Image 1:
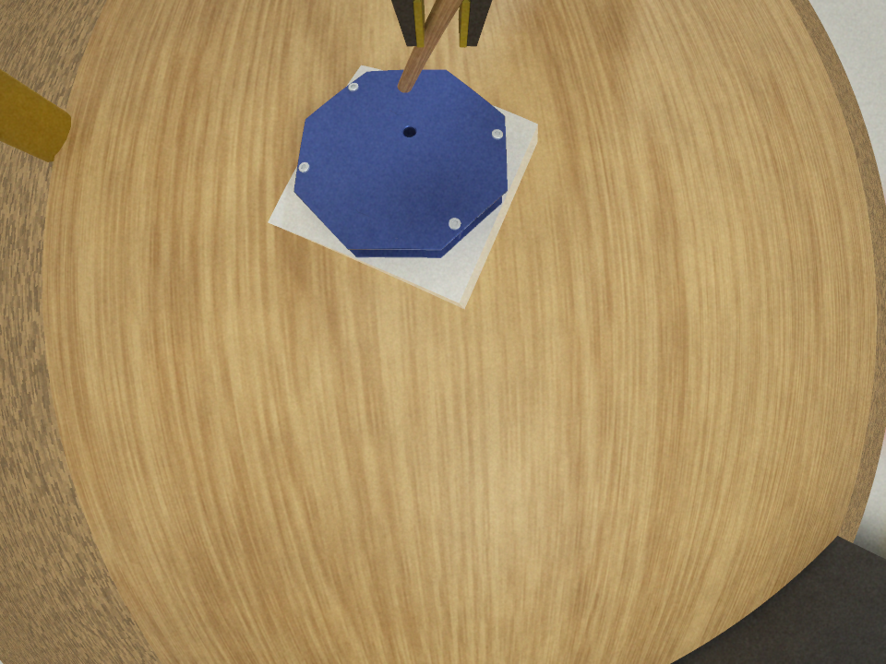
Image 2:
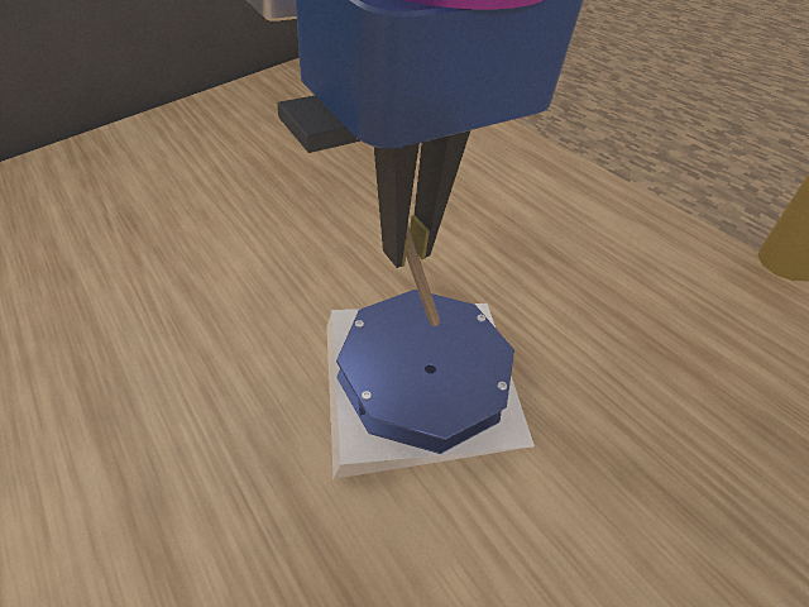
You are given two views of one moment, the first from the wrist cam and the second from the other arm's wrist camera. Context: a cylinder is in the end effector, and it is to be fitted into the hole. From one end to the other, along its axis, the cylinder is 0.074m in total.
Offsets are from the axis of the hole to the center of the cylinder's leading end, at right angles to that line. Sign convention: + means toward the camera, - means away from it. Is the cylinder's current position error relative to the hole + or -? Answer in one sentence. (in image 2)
The error is -.

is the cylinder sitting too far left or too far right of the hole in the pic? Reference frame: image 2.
too far left

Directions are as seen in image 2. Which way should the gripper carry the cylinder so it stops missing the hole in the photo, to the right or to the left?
It should carry it to the right.

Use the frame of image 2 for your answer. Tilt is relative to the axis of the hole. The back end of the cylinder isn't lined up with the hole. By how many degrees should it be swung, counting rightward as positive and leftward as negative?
+22°
